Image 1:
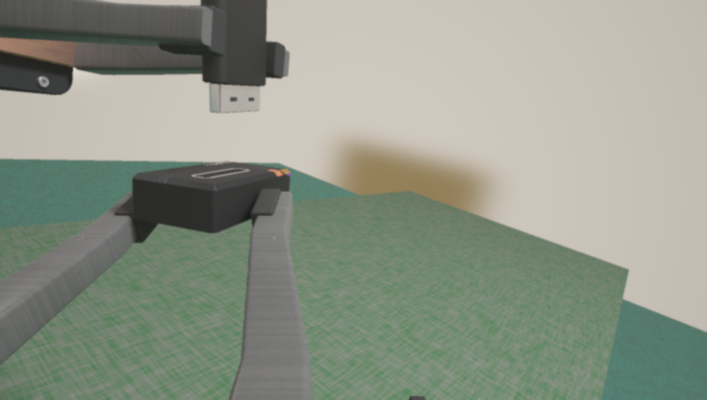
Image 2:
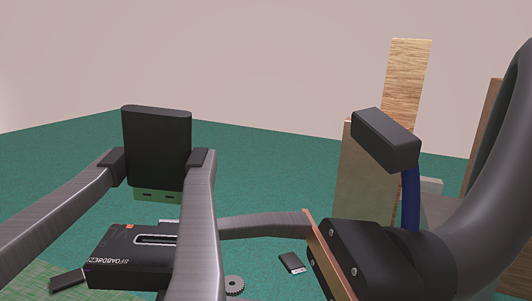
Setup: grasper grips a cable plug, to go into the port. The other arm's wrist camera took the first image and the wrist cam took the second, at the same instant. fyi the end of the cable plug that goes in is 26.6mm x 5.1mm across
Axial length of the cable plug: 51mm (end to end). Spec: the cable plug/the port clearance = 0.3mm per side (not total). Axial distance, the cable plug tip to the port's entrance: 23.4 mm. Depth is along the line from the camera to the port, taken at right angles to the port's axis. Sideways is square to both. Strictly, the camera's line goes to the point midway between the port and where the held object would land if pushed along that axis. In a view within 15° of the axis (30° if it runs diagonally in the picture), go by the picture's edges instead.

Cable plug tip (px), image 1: [236, 111]
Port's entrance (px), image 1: [222, 172]
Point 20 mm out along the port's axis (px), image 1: [224, 119]
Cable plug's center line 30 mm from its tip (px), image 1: [236, 23]
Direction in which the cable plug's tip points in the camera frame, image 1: [-0.07, 0.97, 0.25]
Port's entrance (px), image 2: [161, 240]
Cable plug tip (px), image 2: [160, 200]
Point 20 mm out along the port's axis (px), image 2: [157, 211]
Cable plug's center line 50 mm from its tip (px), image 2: [156, 112]
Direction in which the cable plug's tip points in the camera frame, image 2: [-0.12, 0.89, 0.44]
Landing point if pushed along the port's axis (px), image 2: [164, 233]
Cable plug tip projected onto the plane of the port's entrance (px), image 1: [234, 174]

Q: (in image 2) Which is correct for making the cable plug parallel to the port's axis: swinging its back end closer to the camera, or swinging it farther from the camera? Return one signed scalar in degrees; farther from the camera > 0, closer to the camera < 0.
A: 1.4

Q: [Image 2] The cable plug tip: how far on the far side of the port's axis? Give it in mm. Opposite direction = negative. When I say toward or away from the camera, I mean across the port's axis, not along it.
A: 4.7

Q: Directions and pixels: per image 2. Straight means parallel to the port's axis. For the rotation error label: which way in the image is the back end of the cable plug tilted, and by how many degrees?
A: Right, 3.6°

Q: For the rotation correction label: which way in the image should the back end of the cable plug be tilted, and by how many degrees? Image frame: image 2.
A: Left, 3.6°

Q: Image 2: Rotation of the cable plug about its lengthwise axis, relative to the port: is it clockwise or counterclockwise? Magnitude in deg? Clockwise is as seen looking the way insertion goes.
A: 0.0°

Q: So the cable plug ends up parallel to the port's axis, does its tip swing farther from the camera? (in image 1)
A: No

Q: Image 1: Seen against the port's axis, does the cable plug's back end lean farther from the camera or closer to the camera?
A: Closer
